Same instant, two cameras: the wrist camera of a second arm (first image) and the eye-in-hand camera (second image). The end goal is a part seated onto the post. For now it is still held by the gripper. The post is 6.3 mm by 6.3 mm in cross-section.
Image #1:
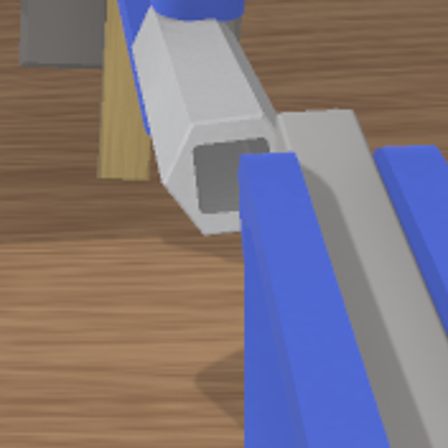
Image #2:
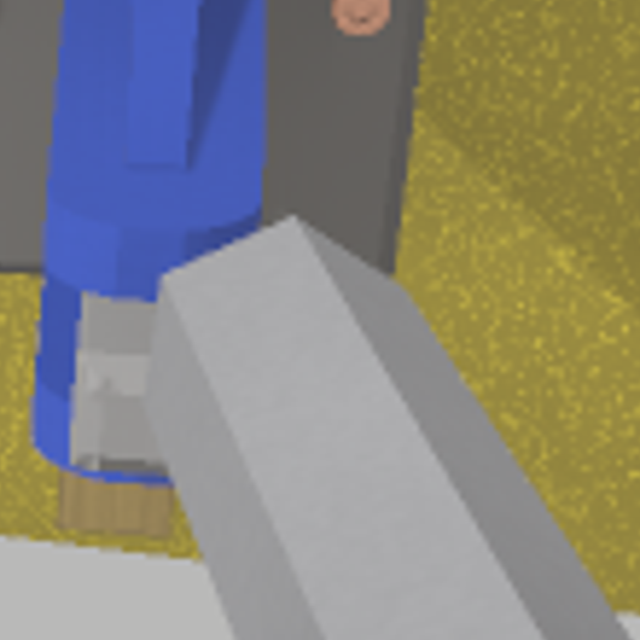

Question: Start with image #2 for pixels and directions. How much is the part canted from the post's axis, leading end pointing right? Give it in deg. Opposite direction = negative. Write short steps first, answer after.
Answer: Leading end at x=271, y=344
20 mm back along its center line: x=369, y=537
If it were straight, that would be at x=278, y=545
The difference has a component of 91.0 px right
At about 25.83 px/mm, that's 91.0 / 25.83 = 3.5 mm
Its tail end leans asin(3.5 / 20) = 10° that way, so its leading end points left
Answer: -10
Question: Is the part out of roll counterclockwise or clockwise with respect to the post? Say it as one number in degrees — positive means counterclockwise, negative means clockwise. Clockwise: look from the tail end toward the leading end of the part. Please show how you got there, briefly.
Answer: Across its leading end, its midline runs from x=150, y=337 to x=391, y=350
Matched to the post, that would run from x=149, y=344 to x=392, y=344
So it's rolled about 3° clockwise
Answer: -3
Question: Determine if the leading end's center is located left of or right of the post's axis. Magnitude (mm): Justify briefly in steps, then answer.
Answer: Leading end at x=271, y=344, post at x=137, y=428
Gap along the axis ≈ 3.4 mm
Pushed straight on, it lands at x=269, y=315
Its miss has a component of 131.2 px right
Scale that way ≈ 21.51 px/mm
Offset = 131.2 / 21.51 = 6.1 mm
Answer: 6.1 mm right
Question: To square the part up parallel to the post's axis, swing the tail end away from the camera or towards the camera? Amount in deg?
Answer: 1 degree away
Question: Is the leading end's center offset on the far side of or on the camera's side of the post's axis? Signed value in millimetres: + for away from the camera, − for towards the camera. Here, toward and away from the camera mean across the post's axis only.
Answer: -5.9
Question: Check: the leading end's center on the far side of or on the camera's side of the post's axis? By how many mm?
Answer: 5.9 mm to the camera's side
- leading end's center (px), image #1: x=233, y=176
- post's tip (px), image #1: x=312, y=135
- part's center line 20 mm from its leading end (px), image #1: x=208, y=109
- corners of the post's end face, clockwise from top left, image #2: x=86, y=375, x=196, y=383, x=187, y=479, x=79, y=471
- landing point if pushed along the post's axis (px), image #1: x=237, y=195
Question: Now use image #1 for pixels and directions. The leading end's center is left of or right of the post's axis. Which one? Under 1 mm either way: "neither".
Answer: left
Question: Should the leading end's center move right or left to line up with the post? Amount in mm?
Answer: 7.4 mm right
